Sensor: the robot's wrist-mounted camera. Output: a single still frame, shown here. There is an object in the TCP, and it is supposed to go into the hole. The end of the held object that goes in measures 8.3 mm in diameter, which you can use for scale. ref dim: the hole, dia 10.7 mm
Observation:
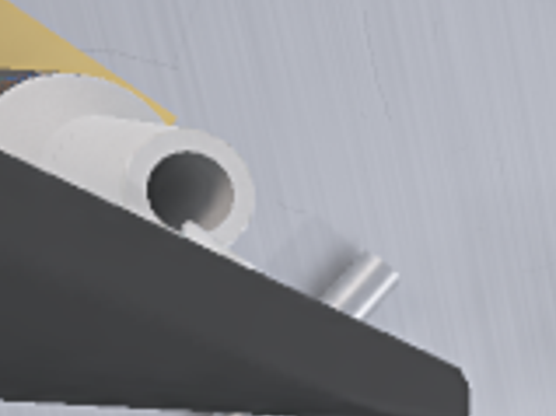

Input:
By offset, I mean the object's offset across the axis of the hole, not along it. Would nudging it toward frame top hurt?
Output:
No
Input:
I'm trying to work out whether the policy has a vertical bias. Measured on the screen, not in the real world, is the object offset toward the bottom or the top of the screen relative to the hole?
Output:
Bottom
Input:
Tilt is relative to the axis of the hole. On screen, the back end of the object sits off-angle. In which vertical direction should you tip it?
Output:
Up
